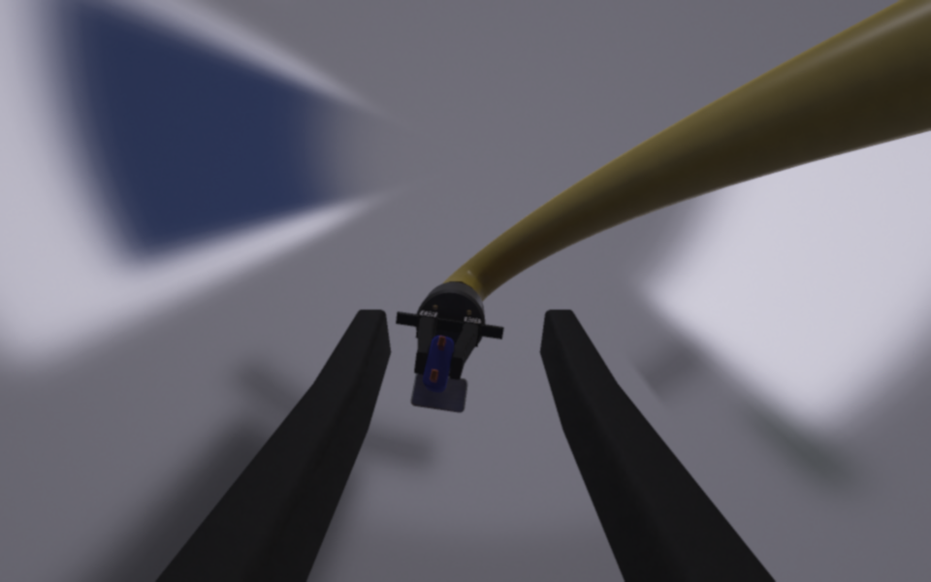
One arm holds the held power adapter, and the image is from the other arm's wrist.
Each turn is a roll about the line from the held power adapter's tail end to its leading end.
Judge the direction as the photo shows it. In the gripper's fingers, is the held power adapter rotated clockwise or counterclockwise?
clockwise

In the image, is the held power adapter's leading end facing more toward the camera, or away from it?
toward
